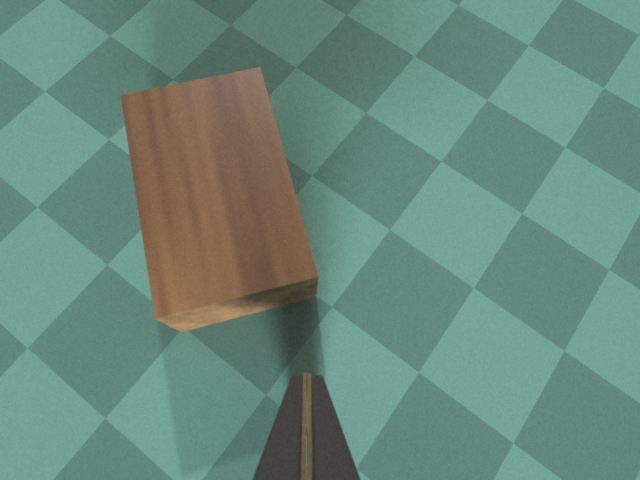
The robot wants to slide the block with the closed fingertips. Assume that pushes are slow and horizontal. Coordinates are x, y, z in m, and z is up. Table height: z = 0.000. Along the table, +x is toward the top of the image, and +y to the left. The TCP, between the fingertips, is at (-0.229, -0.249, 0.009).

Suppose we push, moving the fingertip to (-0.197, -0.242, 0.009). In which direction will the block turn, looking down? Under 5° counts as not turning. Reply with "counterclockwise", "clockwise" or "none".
counterclockwise

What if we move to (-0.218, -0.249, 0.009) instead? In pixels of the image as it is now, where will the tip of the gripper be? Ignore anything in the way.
(307, 351)

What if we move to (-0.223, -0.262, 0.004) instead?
(363, 380)

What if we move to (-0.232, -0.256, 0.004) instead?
(338, 426)
